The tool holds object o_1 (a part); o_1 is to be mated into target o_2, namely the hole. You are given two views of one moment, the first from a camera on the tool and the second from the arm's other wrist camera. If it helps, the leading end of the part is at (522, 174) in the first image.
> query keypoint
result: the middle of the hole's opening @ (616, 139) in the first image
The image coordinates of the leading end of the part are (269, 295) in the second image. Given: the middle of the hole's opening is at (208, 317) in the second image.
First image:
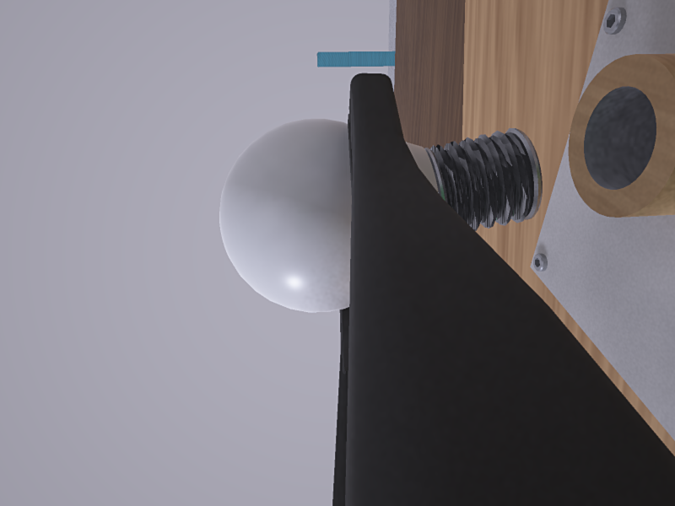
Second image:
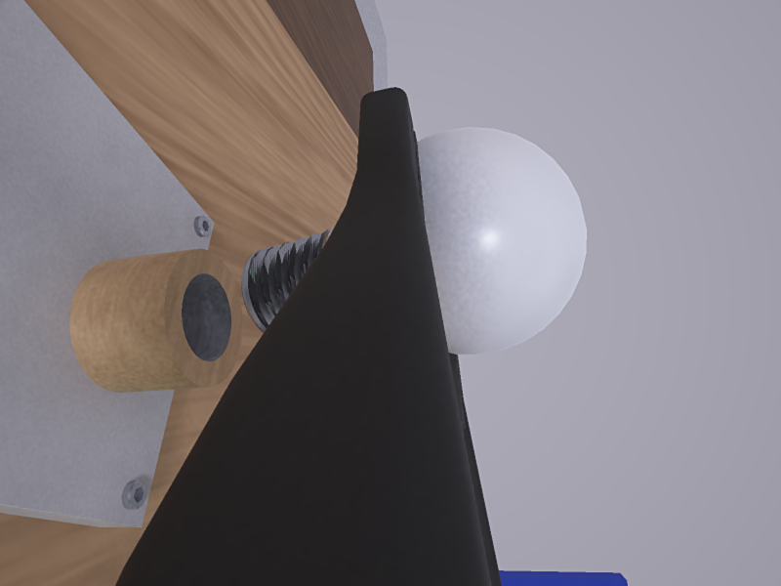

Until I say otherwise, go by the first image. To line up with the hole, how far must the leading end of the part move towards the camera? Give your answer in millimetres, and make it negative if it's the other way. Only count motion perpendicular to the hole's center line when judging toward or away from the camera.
2.2
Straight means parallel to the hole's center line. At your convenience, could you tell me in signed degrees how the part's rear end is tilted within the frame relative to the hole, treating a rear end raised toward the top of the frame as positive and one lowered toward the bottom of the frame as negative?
-10°
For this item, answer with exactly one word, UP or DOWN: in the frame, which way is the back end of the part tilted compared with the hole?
DOWN
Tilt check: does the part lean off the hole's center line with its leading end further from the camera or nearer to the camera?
Nearer
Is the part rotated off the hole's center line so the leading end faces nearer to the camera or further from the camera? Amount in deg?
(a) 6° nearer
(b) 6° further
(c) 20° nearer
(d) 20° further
a
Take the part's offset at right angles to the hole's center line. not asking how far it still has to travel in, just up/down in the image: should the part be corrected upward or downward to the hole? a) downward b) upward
b
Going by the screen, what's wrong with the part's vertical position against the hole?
It's low
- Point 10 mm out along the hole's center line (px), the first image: (562, 141)
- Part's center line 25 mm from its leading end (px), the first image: (385, 202)
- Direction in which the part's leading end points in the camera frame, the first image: [0.98, -0.20, -0.04]
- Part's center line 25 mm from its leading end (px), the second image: (394, 262)
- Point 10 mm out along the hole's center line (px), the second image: (254, 312)
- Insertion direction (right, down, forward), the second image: [-0.97, 0.09, 0.21]
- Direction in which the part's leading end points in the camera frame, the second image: [-0.91, 0.22, 0.35]
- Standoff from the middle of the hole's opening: 15.7 mm
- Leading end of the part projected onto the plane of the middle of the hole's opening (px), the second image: (192, 303)
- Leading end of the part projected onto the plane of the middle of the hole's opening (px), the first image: (604, 171)
